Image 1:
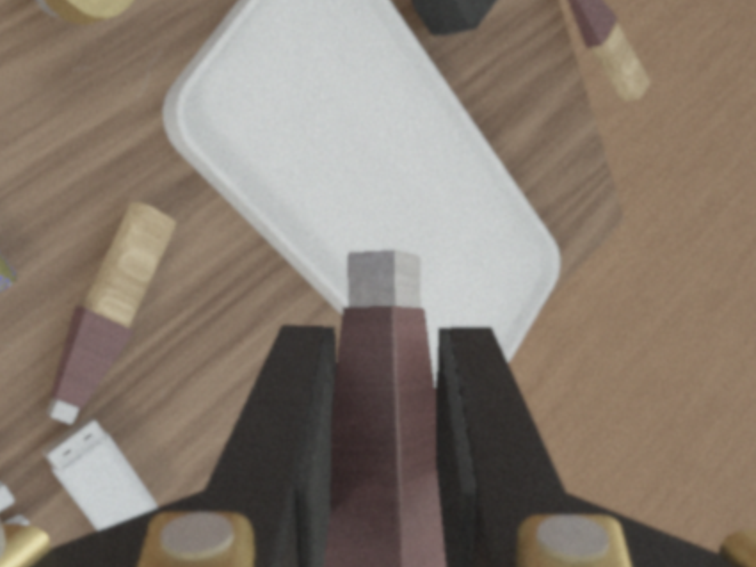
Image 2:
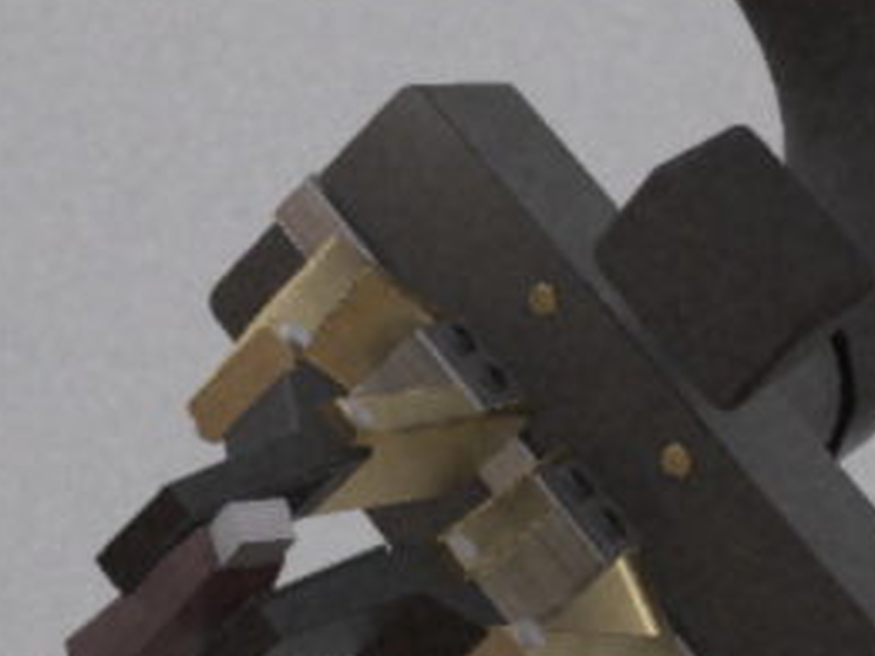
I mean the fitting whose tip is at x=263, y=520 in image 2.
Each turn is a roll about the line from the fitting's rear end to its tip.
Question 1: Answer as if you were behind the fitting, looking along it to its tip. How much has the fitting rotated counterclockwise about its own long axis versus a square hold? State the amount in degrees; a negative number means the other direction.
22
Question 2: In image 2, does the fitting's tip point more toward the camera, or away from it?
Toward
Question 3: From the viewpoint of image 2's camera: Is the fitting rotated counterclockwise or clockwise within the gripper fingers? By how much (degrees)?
Clockwise, 22°
